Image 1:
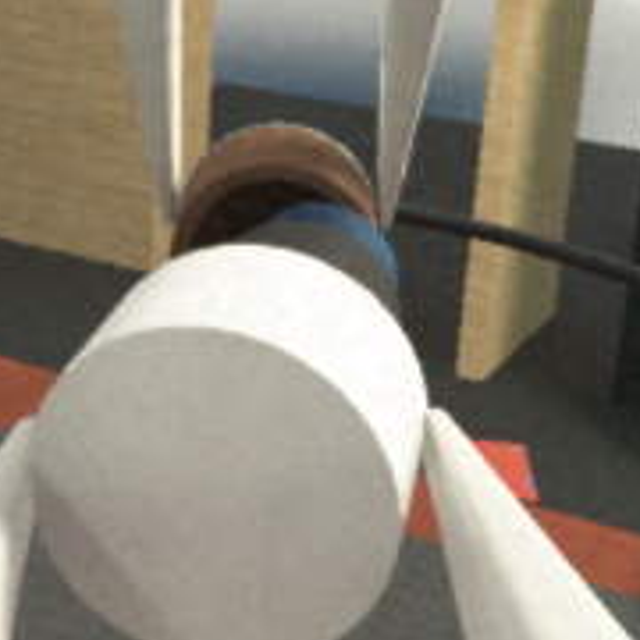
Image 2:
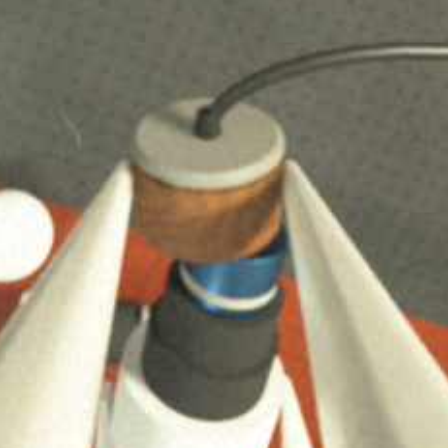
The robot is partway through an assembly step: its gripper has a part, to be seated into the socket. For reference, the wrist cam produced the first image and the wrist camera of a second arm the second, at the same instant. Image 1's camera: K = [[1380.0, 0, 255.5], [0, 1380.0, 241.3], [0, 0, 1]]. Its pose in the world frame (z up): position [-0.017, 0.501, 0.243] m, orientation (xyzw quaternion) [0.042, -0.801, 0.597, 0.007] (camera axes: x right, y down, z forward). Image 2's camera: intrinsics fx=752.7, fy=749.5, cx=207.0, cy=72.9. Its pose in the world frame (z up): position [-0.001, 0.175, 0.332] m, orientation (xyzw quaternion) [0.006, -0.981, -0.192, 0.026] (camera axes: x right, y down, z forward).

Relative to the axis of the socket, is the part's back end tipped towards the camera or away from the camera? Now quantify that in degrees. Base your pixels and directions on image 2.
Towards, 1 degree

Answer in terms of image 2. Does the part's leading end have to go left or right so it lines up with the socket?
Left

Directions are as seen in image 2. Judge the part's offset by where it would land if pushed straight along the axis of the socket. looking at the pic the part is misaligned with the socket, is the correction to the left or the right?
to the left
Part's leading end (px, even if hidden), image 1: [323, 271]
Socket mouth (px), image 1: [274, 263]
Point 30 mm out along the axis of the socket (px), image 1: [269, 341]
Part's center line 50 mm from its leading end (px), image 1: [255, 407]
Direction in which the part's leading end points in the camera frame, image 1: [0.23, -0.34, 0.91]
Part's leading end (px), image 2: [240, 227]
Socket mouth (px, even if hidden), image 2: [207, 214]
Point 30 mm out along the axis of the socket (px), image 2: [207, 304]
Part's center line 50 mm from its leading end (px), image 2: [203, 369]
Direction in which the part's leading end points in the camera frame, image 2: [0.19, -0.88, -0.43]
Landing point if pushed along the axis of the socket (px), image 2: [241, 215]
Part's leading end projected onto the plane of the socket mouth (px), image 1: [323, 263]

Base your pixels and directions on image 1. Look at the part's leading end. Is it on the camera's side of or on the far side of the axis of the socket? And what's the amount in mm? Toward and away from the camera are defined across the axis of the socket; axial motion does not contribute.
Camera's side, 0.3 mm
